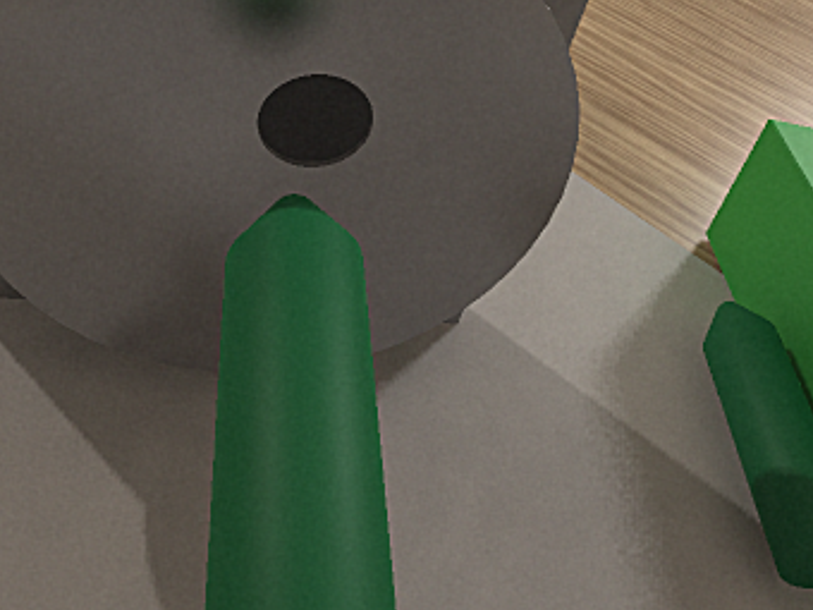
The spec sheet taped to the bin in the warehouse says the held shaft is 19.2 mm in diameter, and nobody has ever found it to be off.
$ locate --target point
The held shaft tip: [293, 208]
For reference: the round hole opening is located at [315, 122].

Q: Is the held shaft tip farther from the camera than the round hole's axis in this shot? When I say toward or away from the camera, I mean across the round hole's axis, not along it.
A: no

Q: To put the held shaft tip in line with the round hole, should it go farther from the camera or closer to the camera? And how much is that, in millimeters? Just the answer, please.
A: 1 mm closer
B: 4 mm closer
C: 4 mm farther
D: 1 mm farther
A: C

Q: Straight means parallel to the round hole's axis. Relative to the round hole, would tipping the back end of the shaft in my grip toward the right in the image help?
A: Yes

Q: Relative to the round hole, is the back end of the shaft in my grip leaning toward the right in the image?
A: No

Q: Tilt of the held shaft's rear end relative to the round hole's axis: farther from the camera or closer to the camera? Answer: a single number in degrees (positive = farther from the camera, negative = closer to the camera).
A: 2

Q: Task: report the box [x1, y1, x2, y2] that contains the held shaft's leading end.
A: [274, 194, 313, 222]

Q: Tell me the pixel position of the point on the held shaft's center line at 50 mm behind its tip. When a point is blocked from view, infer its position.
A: [299, 527]

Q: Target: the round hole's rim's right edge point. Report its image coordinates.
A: [373, 115]

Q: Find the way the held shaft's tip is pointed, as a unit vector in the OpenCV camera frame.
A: [-0.13, -0.59, 0.80]

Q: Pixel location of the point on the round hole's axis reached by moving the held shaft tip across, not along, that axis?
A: [328, 223]

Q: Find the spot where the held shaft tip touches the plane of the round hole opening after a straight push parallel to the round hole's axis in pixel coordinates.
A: [285, 107]
